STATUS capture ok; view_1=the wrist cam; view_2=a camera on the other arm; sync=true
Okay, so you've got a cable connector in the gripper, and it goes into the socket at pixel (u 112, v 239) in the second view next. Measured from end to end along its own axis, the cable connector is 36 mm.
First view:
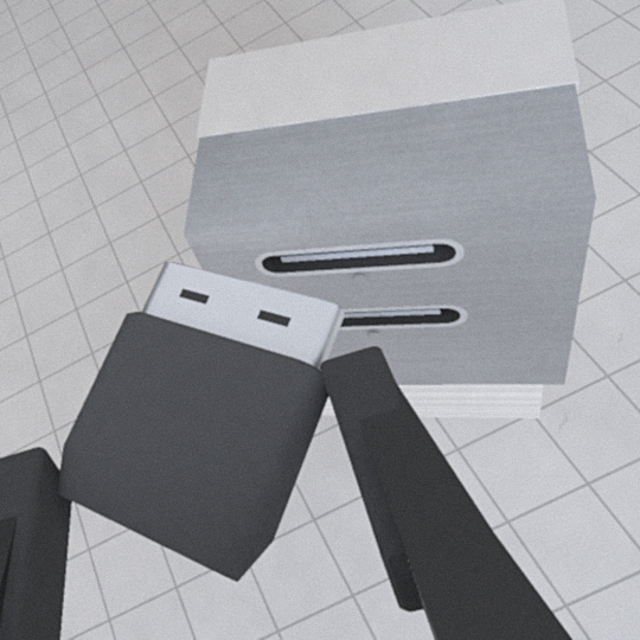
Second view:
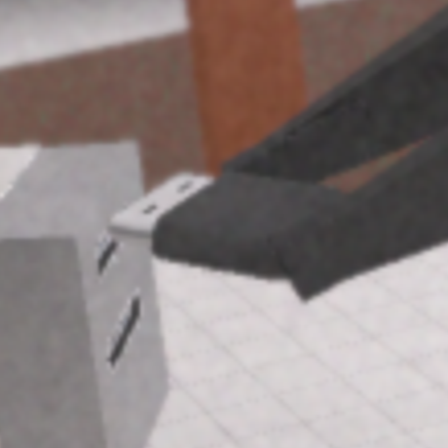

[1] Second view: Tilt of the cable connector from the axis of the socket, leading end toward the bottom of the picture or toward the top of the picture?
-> Up
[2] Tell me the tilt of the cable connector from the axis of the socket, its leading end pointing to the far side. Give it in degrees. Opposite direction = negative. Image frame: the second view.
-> 16
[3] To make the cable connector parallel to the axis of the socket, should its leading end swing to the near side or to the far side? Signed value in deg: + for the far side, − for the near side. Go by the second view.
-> -16
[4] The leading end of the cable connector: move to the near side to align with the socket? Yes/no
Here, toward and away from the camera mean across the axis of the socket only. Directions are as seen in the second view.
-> No
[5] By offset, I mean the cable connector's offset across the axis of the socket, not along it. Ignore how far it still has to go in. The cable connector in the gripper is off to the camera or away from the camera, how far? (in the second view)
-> To the camera, 15.2 mm.
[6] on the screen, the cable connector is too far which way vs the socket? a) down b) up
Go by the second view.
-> b
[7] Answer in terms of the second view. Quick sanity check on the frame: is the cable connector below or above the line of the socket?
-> Above
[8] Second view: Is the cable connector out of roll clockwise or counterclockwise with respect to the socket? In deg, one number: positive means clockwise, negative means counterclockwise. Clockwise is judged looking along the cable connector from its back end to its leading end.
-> 0
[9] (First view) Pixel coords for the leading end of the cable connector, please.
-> (249,286)
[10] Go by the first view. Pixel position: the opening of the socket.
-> (354,259)
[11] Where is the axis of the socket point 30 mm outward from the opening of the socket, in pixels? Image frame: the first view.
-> (349,451)
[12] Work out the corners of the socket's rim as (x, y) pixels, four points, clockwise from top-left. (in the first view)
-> (259,256), (454,241), (455,261), (267,273)
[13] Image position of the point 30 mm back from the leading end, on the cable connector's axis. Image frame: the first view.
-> (161,489)
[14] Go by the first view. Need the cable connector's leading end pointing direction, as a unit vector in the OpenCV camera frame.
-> [0.42, -0.87, 0.27]
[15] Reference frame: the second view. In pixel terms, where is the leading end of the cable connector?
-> (147,206)
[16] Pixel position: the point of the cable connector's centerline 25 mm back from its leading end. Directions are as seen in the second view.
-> (275,228)
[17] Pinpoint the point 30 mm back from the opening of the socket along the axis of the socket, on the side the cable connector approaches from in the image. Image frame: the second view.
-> (272,231)
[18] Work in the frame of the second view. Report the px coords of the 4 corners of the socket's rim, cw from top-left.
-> (125,202), (128,227), (97,280), (94,253)
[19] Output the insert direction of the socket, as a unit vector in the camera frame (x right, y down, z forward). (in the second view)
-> [-0.96, 0.07, 0.25]
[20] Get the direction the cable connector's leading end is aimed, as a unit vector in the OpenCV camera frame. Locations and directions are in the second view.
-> [-0.85, -0.12, 0.51]
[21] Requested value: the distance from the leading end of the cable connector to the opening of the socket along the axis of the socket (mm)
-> 10.5 mm
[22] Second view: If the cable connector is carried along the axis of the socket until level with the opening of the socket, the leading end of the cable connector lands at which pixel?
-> (89,209)
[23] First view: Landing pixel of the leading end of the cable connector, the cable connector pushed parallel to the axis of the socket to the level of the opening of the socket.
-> (255,225)
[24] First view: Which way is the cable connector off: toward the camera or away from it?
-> Toward the camera, 7.3 mm.
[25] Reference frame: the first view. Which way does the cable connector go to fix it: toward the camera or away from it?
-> Away from the camera, 7.3 mm.
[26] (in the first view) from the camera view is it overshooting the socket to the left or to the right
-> to the left
